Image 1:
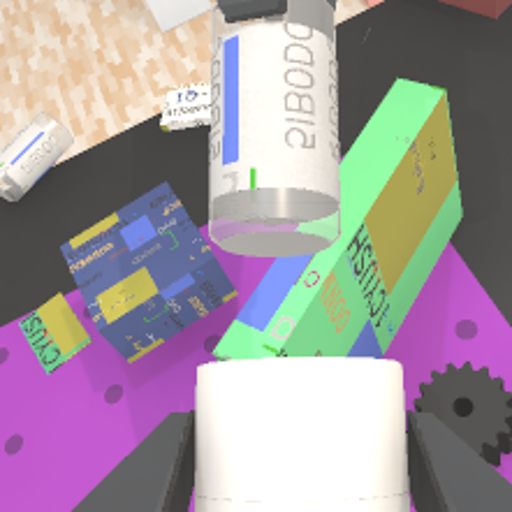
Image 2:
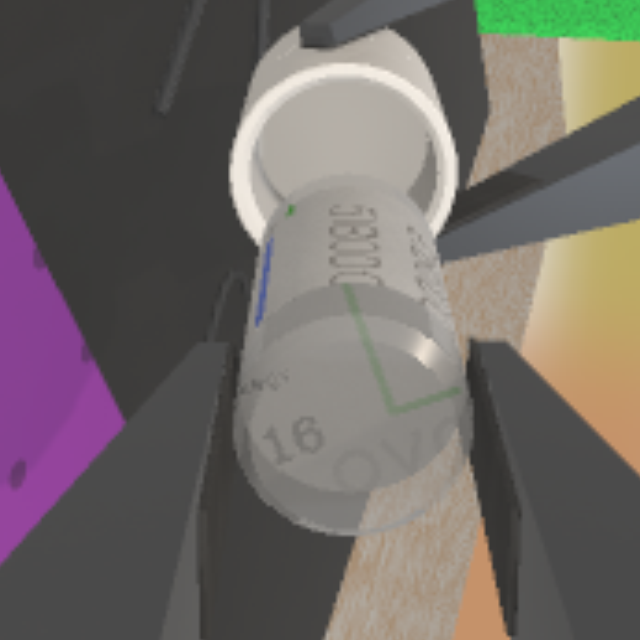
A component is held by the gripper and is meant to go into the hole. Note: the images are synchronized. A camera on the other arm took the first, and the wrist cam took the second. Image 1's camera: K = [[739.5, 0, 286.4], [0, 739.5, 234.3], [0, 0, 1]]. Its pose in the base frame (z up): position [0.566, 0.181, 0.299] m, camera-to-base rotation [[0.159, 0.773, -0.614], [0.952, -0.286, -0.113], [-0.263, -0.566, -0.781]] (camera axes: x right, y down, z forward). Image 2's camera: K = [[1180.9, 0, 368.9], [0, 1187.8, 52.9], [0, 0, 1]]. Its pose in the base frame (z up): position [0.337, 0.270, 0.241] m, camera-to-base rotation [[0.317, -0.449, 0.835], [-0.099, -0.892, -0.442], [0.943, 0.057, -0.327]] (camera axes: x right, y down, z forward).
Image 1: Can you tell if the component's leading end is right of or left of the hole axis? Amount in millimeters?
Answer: 4.4 mm left
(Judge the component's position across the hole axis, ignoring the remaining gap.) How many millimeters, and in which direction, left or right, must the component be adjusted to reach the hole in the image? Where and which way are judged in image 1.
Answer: 4.4 mm, right
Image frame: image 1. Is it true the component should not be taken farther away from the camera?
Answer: Yes
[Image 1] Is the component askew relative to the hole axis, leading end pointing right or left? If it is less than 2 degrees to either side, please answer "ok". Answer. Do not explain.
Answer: ok
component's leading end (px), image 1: [275, 245]
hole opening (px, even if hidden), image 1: [299, 365]
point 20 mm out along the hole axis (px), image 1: [297, 265]
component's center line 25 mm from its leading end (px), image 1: [274, 130]
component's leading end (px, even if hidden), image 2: [347, 253]
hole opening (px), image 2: [343, 175]
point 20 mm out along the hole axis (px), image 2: [345, 216]
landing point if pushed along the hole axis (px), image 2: [345, 199]
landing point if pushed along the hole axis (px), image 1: [276, 366]
